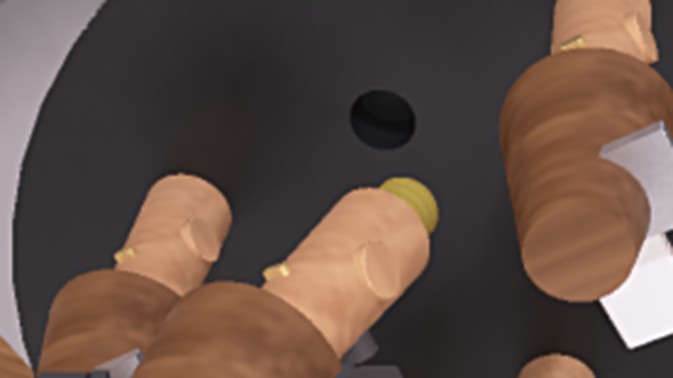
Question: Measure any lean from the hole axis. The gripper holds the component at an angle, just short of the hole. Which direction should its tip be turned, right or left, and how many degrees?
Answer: Left, 16 degrees
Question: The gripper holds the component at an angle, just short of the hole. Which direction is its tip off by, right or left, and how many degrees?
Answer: Right, 16 degrees
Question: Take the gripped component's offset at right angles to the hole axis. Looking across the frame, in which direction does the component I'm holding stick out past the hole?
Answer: To the right.
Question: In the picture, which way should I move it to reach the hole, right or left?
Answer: left
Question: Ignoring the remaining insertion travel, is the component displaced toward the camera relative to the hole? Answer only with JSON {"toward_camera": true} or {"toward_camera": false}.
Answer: {"toward_camera": true}
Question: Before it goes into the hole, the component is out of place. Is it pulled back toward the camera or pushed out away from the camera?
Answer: Pulled back
